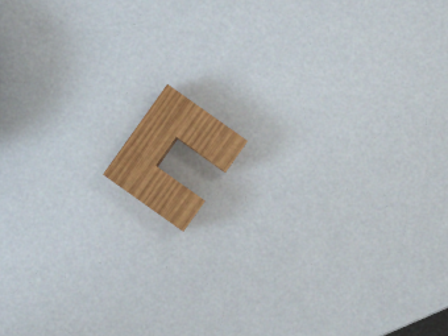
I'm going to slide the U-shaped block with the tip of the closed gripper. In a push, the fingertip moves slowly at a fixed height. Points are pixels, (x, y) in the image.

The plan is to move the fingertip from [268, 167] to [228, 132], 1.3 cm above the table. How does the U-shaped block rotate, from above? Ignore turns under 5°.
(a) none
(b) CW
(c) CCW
c
